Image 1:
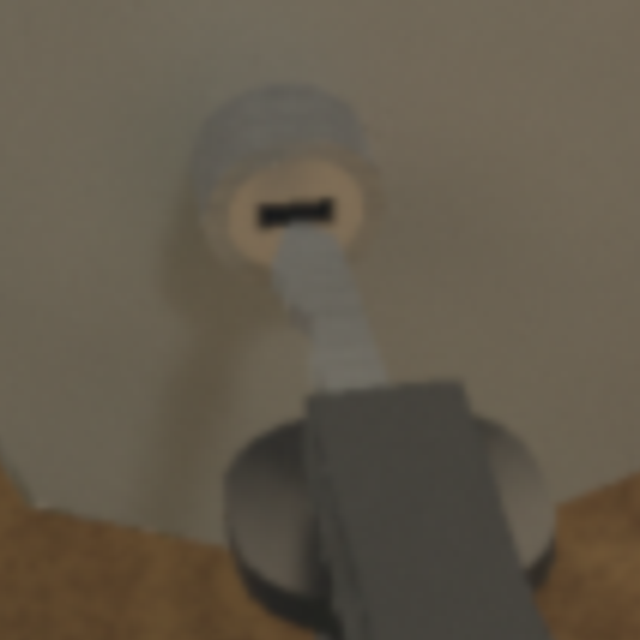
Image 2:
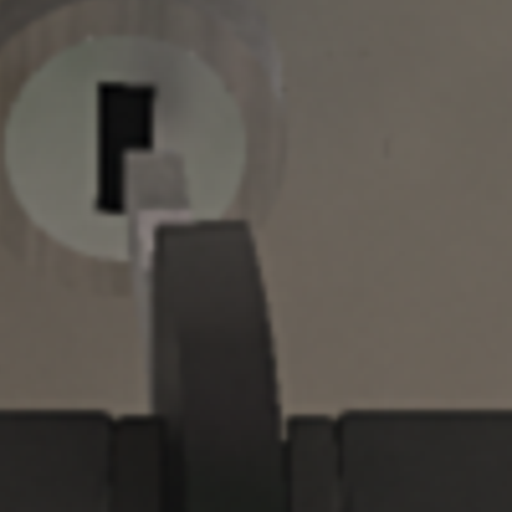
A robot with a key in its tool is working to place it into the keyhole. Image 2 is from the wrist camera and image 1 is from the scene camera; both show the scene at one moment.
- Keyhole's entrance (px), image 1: (295, 213)
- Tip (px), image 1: (295, 236)
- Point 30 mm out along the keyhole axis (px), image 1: (353, 403)
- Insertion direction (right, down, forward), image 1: [-0.10, -0.54, 0.84]
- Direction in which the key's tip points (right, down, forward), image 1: [-0.10, -0.48, 0.87]
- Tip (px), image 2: (150, 169)
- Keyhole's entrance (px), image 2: (125, 148)
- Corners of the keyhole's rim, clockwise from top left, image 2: (98, 82), (155, 83), (152, 214), (95, 213)
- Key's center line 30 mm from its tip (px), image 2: (188, 411)
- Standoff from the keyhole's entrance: 6 mm
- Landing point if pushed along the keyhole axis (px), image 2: (151, 131)
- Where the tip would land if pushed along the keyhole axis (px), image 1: (284, 203)
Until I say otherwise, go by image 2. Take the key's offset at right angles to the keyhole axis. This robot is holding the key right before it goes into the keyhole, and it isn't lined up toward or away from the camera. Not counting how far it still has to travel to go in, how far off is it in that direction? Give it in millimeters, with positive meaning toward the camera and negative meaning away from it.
+1 mm
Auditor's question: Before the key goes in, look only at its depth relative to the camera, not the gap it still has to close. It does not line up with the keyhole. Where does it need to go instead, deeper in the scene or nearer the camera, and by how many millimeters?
Deeper in the scene, 1 mm
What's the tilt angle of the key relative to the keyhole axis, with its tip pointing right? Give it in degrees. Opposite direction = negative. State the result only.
-3.8
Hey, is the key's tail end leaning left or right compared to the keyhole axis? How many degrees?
Right, 3.8°
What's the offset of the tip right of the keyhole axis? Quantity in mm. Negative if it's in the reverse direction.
1
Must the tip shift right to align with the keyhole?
No
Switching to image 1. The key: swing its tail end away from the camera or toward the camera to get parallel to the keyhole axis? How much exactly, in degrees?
Away, 3.7°
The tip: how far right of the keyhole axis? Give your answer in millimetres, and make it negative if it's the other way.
-1
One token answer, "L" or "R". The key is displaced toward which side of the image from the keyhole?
L
